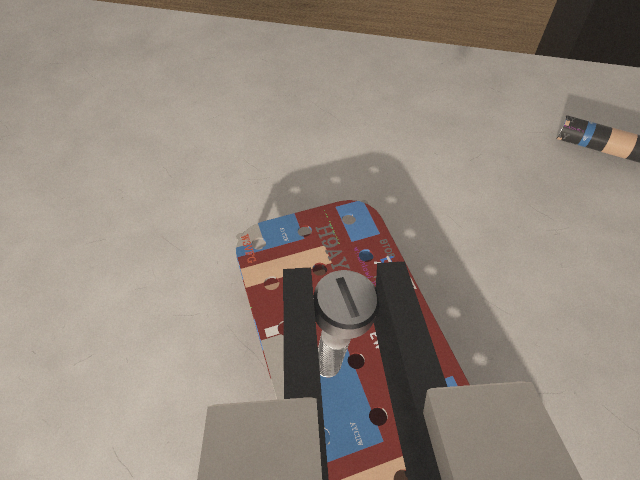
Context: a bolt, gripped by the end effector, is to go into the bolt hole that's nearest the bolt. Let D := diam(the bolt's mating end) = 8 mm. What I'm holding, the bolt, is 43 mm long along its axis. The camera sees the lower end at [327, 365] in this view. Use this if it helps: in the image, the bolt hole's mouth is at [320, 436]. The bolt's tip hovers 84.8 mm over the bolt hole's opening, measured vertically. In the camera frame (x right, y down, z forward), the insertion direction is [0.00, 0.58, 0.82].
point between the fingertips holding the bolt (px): [343, 294]
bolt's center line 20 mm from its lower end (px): [335, 338]
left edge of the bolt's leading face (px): [314, 364]
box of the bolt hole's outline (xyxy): [311, 427, 330, 447]
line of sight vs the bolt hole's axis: 12°
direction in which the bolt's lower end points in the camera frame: [-0.09, 0.58, 0.81]
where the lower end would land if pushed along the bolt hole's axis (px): [325, 432]
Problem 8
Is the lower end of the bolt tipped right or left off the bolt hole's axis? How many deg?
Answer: 5° left
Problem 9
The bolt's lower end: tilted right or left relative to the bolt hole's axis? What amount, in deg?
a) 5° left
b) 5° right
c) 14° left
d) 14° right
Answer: a
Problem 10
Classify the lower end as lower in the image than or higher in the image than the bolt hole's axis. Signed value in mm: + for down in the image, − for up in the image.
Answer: -2.0
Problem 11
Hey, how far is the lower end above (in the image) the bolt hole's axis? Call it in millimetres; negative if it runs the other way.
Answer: 2.0
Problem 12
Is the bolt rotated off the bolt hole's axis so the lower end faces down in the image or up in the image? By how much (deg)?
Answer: 0°
